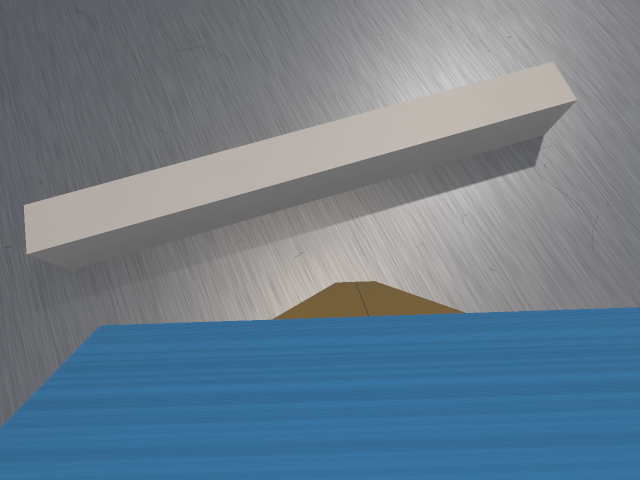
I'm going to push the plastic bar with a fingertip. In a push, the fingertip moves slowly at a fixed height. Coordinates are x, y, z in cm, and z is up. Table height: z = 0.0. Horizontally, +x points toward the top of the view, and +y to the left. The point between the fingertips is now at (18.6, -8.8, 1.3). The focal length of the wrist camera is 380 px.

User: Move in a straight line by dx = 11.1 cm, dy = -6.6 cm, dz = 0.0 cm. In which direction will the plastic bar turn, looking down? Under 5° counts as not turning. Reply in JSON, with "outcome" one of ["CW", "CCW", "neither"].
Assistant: {"outcome": "CCW"}
